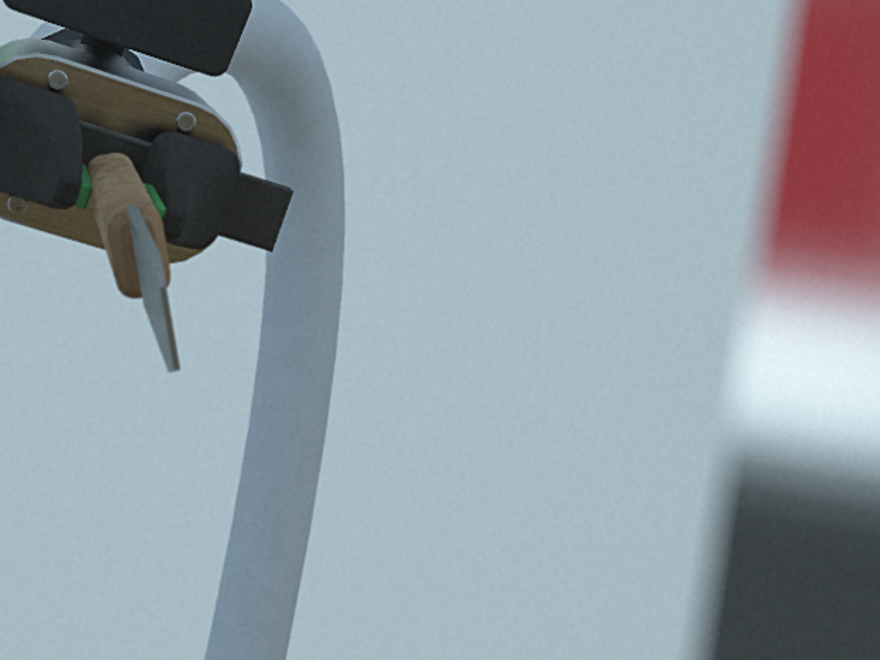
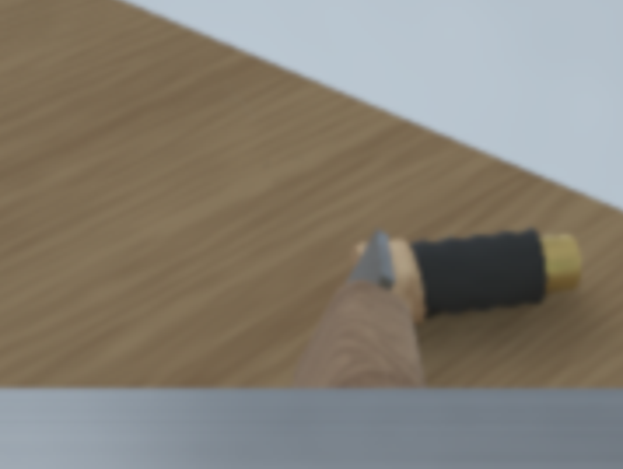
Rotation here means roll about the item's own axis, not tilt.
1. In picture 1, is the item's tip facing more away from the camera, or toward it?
Toward
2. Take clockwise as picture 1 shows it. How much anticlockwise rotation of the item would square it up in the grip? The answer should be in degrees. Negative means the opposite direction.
-28
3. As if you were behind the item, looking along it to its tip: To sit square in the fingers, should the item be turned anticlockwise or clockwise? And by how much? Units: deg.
Anticlockwise, 28°
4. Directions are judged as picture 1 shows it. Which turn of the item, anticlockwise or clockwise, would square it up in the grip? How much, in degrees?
Clockwise, 28°
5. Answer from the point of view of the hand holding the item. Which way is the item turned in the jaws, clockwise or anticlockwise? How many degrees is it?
Clockwise, 28°
